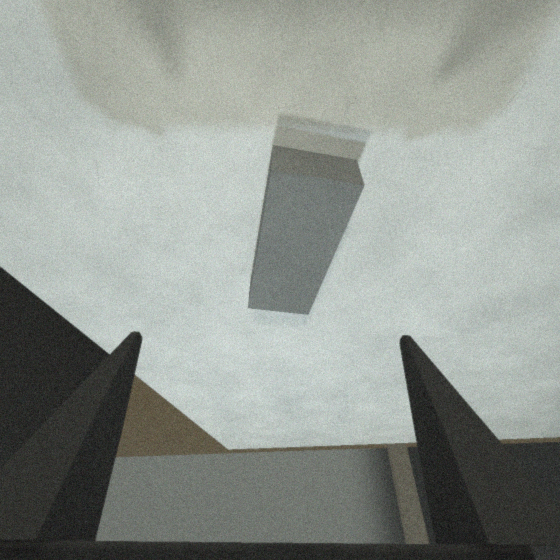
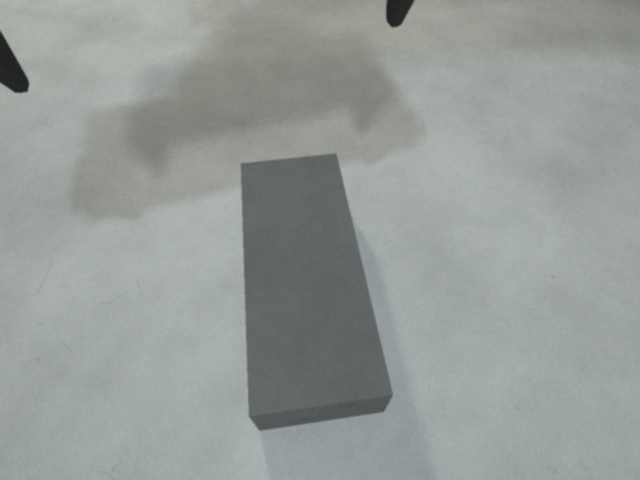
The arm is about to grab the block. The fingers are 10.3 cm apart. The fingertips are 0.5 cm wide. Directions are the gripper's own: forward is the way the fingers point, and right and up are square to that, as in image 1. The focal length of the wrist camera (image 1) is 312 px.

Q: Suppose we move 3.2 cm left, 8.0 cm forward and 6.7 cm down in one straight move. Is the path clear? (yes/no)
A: no

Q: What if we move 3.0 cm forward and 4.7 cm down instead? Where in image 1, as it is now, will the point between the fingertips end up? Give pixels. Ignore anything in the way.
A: (273, 332)

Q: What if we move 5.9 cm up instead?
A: (269, 214)

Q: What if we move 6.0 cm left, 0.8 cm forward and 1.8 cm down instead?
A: (140, 340)
